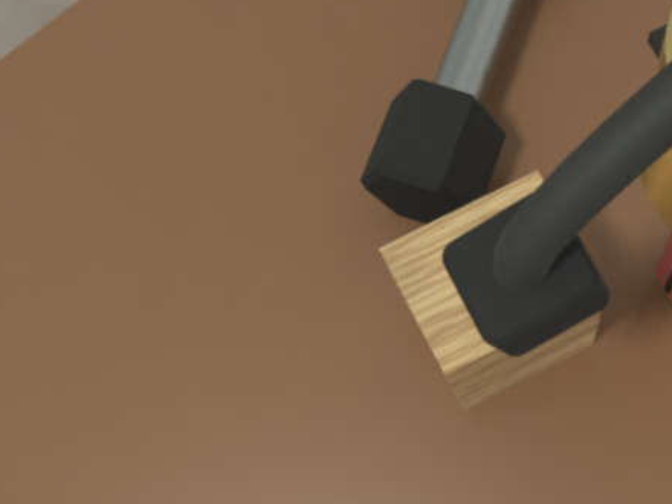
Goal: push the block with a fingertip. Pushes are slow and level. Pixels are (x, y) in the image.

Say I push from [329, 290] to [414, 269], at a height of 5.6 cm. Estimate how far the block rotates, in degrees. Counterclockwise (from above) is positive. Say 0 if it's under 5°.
-7
